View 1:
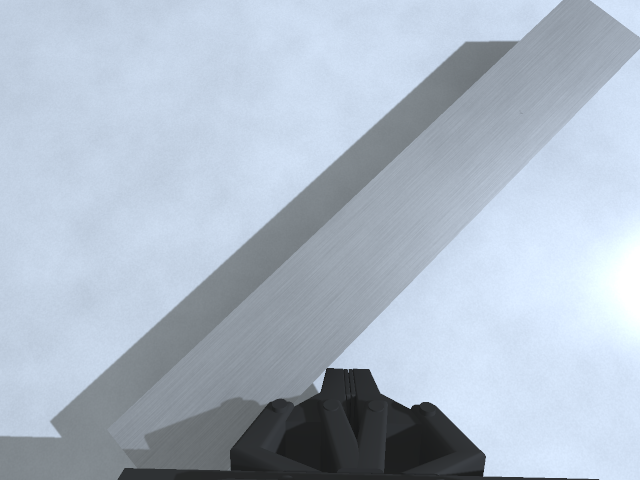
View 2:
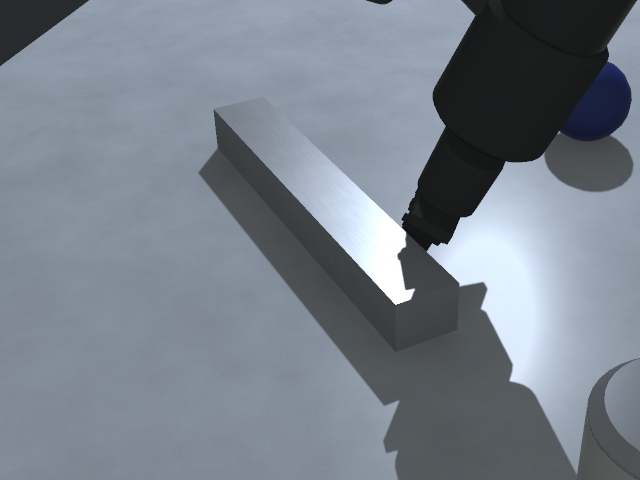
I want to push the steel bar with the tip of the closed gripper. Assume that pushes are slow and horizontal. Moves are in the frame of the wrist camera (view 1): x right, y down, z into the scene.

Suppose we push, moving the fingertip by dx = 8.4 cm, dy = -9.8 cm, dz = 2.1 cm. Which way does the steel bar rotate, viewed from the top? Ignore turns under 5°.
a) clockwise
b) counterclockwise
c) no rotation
c

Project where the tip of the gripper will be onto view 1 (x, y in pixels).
[544, 135]

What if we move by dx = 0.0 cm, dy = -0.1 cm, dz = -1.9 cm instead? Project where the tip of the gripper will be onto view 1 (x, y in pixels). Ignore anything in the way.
[351, 409]

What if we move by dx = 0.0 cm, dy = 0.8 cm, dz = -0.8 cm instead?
[348, 424]

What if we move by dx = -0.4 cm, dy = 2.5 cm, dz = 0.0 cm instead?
[337, 458]

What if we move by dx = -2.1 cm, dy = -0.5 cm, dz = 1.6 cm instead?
[293, 361]
